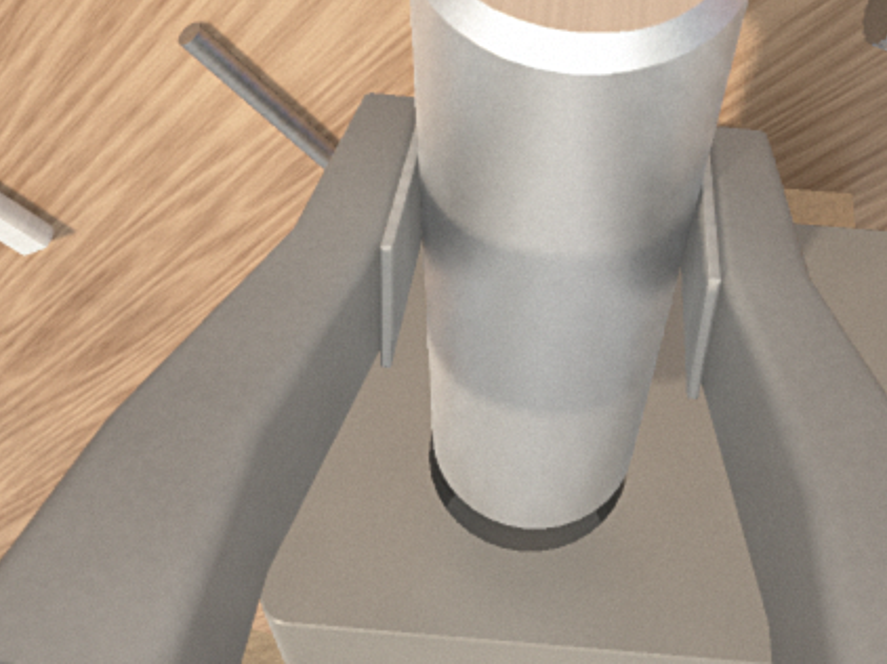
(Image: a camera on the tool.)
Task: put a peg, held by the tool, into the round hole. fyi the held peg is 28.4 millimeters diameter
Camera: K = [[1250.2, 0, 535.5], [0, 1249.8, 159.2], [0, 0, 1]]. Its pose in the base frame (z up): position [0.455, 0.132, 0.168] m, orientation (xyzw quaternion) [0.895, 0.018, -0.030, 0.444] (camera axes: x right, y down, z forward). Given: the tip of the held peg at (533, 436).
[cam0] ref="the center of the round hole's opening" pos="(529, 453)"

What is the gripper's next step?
Shift the peg 5.0 mm further from the camera. Then push it straight in.
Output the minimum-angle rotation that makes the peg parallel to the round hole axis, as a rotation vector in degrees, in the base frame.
[0, 0, 0]
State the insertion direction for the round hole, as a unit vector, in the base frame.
[-0.04, -1.00, 0.00]
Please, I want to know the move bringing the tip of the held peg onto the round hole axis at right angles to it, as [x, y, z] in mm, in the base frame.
[-0.3, 0.0, -5.0]
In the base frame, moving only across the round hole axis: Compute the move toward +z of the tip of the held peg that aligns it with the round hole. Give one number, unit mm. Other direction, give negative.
-5.0
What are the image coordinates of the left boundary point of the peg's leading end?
(448, 427)
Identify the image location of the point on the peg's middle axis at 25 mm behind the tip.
(541, 352)
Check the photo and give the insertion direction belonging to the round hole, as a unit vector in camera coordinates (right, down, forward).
[-0.04, 0.60, 0.80]
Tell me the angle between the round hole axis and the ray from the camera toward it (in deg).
24
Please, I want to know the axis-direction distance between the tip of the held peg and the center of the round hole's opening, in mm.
17.1
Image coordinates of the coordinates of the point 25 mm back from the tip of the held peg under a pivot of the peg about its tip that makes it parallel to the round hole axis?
(541, 352)
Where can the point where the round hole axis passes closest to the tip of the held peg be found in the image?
(533, 404)
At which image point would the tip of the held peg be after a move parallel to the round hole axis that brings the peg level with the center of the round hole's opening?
(528, 483)
